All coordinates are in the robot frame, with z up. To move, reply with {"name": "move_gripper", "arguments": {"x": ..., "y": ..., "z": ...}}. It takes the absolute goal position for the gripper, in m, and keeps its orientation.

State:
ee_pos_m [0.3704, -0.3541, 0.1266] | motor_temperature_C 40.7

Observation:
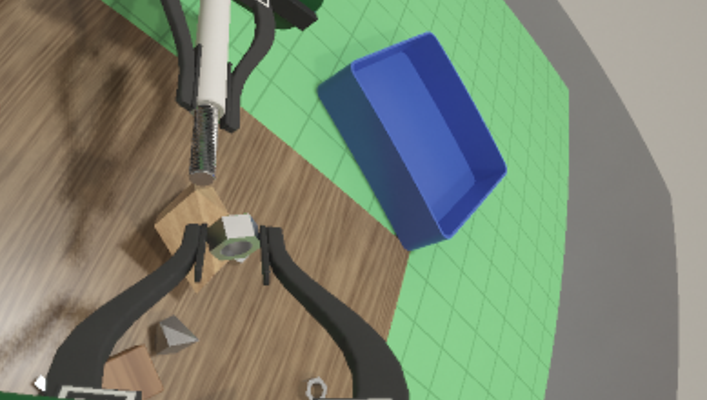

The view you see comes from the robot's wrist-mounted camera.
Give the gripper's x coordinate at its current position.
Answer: 0.3704
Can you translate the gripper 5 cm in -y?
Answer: {"name": "move_gripper", "arguments": {"x": 0.3704, "y": -0.4041, "z": 0.1266}}
